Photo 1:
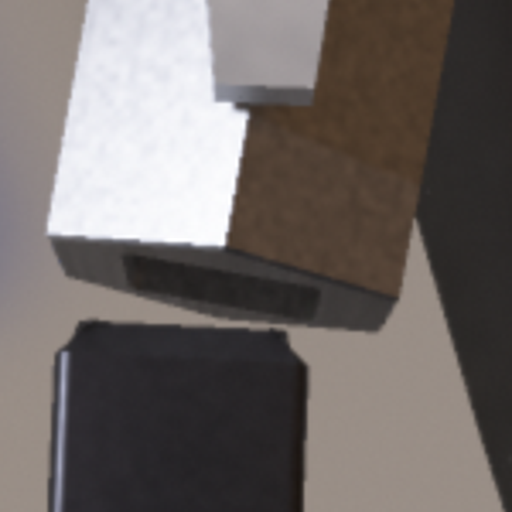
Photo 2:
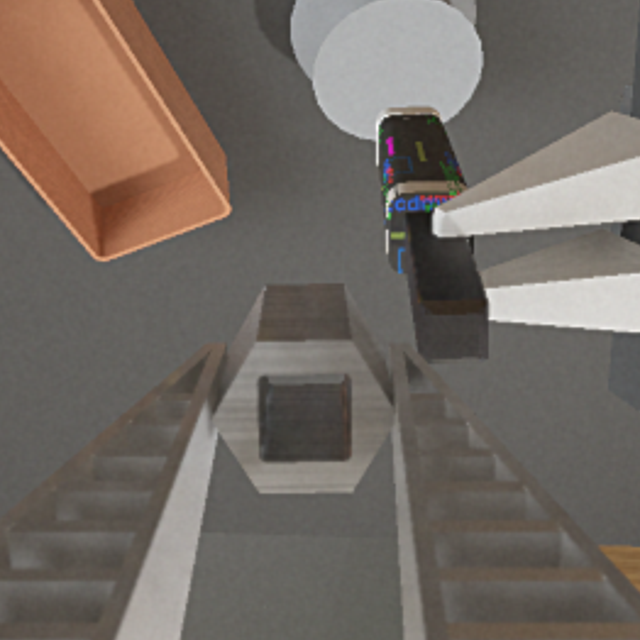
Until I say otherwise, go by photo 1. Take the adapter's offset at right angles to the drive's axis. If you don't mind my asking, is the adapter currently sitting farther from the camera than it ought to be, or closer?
farther
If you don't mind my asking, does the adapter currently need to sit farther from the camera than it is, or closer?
closer
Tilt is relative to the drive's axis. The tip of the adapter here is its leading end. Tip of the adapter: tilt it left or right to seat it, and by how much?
Right by 8°
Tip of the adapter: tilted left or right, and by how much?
Left by 8°
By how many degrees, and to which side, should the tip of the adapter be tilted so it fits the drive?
8° to the right
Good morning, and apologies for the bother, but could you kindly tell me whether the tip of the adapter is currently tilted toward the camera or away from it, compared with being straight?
Away
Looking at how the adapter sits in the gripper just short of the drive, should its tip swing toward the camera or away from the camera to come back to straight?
Its tip should swing 2° toward the camera.
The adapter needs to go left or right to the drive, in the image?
Left
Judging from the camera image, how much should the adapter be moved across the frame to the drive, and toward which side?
2.2 mm toward the left
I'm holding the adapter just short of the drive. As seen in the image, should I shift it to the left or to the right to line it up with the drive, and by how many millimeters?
To the left, 2.2 mm
